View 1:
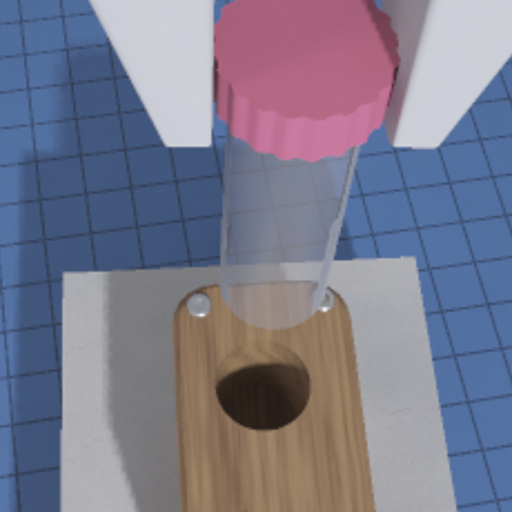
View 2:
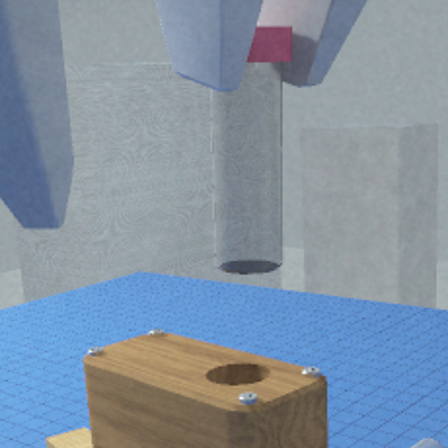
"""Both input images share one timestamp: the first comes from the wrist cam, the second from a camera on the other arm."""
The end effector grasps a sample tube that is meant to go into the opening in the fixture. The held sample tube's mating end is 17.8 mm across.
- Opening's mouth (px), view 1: [262, 384]
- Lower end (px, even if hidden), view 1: [272, 283]
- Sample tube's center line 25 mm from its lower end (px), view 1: [283, 202]
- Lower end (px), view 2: [249, 266]
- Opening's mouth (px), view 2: [238, 373]
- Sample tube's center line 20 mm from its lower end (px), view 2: [247, 190]
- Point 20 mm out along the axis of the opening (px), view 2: [234, 304]
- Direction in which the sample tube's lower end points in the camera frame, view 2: [0.03, 0.95, 0.30]
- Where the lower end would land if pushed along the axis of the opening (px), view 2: [254, 378]
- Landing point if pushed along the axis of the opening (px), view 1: [261, 352]
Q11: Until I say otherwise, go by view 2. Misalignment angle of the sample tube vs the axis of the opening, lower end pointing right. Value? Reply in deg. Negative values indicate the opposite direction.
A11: -2
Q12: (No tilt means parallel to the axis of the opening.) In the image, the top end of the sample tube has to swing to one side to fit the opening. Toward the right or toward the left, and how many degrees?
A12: Toward the left, 2°
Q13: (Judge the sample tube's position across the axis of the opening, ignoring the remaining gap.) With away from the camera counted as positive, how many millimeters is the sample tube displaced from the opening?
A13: -4.9 mm
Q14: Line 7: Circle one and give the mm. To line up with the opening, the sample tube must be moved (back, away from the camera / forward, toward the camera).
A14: Back, away from the camera, 4.9 mm
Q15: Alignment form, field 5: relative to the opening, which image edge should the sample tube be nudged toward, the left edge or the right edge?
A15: Left edge
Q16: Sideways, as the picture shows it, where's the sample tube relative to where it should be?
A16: Too far right
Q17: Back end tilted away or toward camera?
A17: toward
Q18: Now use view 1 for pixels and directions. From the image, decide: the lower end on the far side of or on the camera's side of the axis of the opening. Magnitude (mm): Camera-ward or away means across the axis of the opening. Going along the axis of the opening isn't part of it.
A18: 6.4 mm to the far side
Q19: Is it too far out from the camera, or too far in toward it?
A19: Too far out from the camera, 6.4 mm.
